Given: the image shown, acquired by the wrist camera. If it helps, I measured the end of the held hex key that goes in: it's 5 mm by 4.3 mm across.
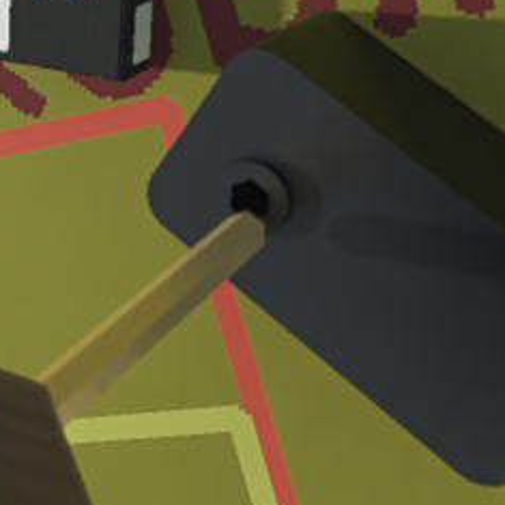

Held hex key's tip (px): [247, 230]
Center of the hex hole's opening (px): [249, 200]
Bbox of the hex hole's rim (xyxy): [229, 179, 269, 221]
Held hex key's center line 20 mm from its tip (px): [177, 291]
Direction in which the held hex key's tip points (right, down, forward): [0.51, -0.20, 0.83]
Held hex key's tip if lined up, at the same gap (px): [240, 207]
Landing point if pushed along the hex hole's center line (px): [256, 223]
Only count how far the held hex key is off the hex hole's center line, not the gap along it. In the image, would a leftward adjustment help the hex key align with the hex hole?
Yes
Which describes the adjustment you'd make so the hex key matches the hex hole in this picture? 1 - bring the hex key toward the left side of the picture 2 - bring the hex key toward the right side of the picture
1
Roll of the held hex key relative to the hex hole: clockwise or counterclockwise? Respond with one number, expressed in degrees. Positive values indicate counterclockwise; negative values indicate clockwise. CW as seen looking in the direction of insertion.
1
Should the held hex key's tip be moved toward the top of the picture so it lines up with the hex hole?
Yes
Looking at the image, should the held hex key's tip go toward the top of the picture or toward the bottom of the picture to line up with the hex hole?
Up
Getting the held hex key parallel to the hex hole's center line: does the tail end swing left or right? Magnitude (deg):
0 deg
